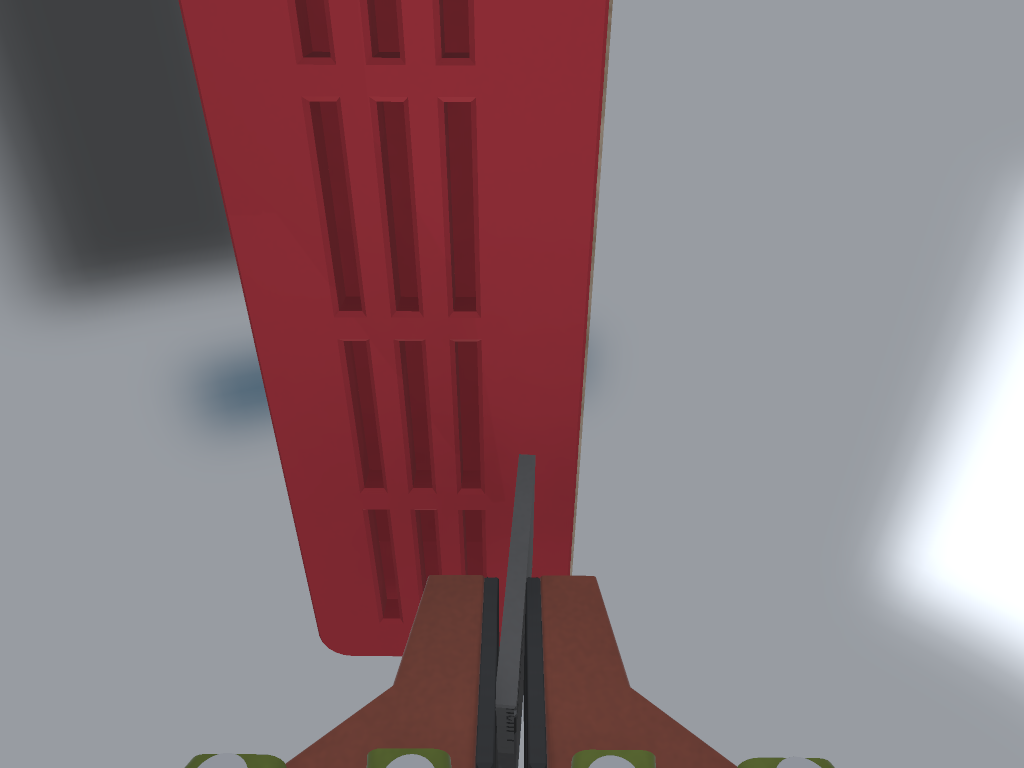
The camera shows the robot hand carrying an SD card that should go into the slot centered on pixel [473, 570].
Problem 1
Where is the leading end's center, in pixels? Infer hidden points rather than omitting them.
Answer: (526, 512)
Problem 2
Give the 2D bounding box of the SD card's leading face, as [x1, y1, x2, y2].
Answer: [518, 453, 535, 562]
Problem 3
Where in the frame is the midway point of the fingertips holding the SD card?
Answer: (511, 637)
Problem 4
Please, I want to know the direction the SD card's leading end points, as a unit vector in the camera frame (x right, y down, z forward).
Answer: [0.08, -0.67, 0.74]
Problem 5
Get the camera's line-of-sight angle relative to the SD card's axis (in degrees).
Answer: 52°
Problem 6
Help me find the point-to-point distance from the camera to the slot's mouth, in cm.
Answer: 11.6 cm
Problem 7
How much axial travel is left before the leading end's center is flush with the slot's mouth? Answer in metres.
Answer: 0.0059 m
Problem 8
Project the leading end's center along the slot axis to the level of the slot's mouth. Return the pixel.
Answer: (525, 484)
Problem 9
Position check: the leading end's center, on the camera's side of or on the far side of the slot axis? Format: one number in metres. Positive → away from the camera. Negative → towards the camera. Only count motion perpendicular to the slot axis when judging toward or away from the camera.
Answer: -0.0183
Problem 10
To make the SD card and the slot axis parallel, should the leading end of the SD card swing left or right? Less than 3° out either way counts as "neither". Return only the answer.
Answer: Left
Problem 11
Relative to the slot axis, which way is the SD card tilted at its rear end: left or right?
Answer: Left
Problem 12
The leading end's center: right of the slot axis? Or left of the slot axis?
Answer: Right
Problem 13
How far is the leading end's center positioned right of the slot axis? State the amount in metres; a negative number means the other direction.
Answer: 0.0075
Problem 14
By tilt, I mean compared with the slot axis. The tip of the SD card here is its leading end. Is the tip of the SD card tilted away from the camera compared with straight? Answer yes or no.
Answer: no
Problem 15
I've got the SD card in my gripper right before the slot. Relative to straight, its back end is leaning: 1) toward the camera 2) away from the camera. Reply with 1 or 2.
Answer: 2
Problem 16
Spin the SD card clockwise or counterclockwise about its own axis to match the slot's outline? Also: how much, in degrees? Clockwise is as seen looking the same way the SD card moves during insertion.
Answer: 0°
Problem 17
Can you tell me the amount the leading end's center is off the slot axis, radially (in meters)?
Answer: 0.0198 m
